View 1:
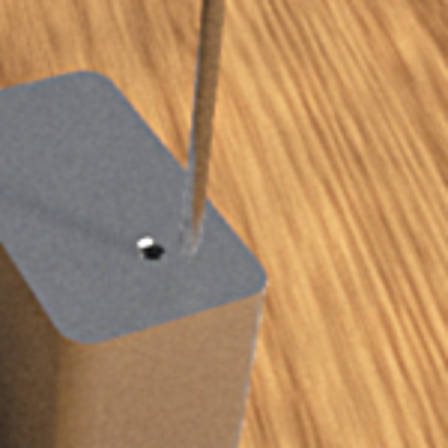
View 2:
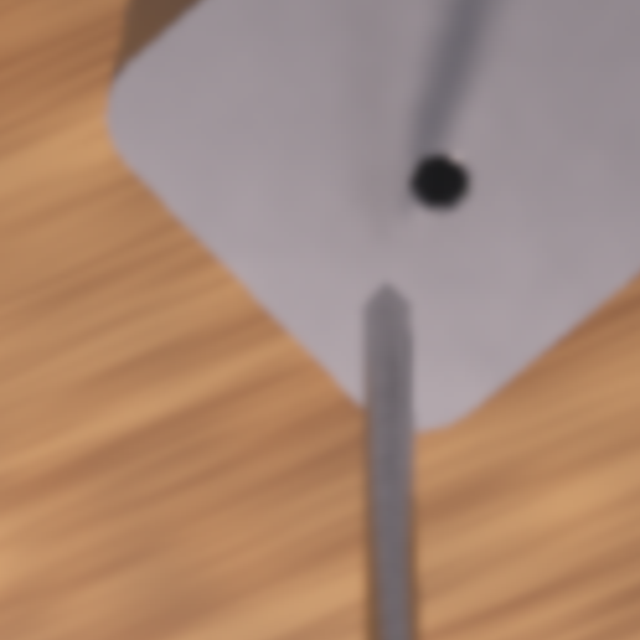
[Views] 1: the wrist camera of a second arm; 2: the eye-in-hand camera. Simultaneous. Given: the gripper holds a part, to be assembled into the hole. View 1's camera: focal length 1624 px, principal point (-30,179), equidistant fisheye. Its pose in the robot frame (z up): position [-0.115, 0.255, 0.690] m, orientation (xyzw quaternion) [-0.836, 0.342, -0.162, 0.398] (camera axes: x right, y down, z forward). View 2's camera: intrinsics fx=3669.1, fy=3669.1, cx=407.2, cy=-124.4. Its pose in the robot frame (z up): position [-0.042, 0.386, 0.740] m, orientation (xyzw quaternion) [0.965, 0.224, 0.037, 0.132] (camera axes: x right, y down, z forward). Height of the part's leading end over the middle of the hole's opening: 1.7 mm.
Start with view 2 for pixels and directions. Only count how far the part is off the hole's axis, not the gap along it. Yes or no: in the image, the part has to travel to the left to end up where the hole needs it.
No

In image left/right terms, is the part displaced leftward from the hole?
Yes

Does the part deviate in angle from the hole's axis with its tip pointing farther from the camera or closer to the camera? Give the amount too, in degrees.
Farther, 1°

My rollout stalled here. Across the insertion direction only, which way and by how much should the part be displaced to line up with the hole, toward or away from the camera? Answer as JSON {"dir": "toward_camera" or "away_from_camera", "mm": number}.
{"dir": "toward_camera", "mm": 4.4}

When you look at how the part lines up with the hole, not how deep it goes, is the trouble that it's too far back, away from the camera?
Yes
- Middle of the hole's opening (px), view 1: (151,250)
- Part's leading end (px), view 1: (188,262)
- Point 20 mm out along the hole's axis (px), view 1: (165,96)
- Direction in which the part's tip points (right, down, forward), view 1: [0.01, 0.78, 0.63]
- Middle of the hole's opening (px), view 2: (440,182)
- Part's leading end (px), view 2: (386,285)
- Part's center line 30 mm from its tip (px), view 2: (390,568)
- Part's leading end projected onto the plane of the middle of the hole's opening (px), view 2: (386,271)
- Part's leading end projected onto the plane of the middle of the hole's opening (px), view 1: (186,274)

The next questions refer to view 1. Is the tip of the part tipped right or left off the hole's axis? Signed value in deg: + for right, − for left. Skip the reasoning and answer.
1

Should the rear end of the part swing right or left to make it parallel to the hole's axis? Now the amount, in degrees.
Right, 1°
